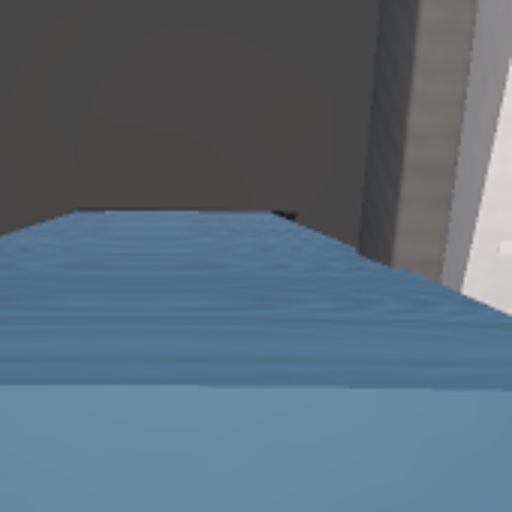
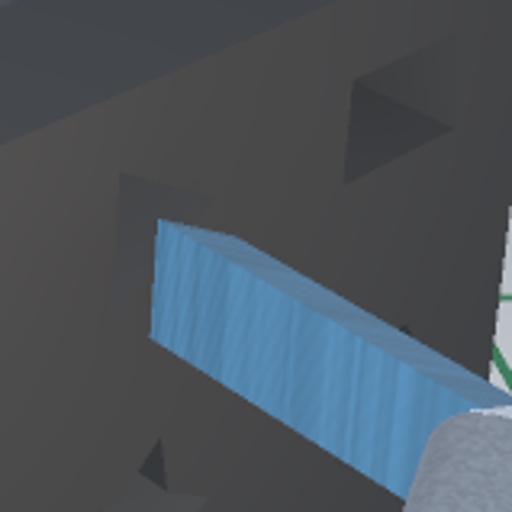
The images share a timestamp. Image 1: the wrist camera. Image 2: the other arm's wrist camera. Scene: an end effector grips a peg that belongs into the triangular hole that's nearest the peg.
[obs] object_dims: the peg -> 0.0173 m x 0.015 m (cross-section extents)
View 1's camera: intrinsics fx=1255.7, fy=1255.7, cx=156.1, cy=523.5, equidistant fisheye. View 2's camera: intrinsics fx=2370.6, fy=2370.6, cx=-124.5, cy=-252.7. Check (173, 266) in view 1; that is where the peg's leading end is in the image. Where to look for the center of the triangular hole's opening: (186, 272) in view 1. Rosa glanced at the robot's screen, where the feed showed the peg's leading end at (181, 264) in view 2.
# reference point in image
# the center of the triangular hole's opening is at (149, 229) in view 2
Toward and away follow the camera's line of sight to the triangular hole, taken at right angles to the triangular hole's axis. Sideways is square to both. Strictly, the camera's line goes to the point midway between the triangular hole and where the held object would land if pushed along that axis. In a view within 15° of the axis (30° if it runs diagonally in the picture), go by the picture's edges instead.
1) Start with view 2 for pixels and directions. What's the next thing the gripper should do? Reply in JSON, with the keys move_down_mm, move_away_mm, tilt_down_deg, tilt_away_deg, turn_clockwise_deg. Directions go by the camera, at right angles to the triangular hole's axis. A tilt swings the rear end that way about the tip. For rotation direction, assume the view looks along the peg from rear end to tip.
{"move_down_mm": -1.7, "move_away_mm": 0.0, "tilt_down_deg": -1, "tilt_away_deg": 0, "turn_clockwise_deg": 1}
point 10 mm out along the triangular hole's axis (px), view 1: (188, 281)
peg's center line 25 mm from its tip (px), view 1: (169, 290)
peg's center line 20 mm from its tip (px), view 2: (305, 338)
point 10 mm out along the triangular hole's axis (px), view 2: (208, 263)
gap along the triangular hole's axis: 0.0067 m
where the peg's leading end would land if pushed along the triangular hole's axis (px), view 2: (142, 241)
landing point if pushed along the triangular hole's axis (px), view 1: (172, 261)
